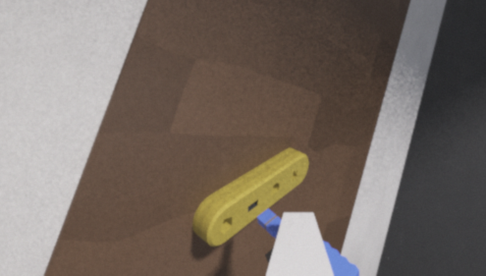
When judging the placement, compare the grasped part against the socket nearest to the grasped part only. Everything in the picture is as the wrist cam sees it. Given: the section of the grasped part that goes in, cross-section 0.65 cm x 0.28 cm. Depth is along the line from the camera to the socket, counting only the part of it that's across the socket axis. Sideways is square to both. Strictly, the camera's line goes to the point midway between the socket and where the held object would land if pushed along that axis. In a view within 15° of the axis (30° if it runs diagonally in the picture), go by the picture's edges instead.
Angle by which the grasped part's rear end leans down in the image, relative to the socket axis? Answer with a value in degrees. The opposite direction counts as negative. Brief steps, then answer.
Tip at [262, 215]
10 mm back along its center line: [278, 229]
If it were straight, that would be at [280, 227]
The difference has a component of 2.9 px down in the image
At about 2.68 px/mm, that's 2.9 / 2.68 = 1.1 mm
Its rear end leans asin(1.1 / 10) = 6° that way, so its tip points up in the image
So: 6
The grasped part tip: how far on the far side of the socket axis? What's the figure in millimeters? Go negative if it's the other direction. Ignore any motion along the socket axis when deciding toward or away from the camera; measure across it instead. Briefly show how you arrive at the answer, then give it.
Tip at [262, 215], socket at [253, 205]
Gap along the axis ≈ 9.1 mm
Pushed straight in, it lands at [247, 205]
Its miss has a component of 4.7 px closer to the camera
Scale that way ≈ 1.15 px/mm
Offset = 4.7 / 1.15 = 4.1 mm
So: -4.1
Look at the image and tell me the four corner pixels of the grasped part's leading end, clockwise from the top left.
[256, 217], [268, 208], [268, 213], [257, 222]
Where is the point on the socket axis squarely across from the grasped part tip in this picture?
[267, 215]
